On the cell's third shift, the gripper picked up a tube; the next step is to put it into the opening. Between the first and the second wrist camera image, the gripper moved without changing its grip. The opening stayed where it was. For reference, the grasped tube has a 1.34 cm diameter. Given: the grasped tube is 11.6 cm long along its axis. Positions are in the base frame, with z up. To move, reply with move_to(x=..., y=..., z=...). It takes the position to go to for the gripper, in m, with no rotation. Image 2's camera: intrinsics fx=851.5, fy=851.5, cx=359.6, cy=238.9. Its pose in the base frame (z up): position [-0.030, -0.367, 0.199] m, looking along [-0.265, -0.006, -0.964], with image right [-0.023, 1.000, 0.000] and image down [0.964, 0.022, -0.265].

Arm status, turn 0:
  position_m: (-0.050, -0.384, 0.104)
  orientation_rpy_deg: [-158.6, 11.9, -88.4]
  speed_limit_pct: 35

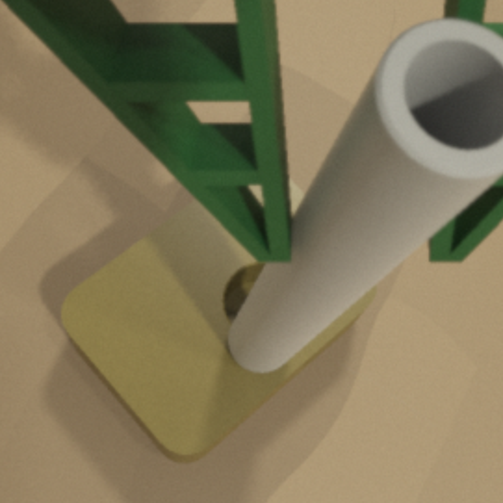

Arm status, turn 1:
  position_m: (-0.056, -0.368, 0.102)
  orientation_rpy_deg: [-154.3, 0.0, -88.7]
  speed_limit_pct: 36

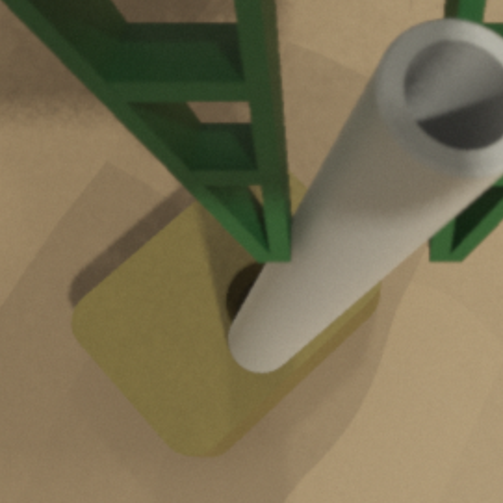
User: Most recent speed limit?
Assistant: 36%
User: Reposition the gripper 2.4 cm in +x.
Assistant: move_to(x=-0.032, y=-0.368, z=0.102)
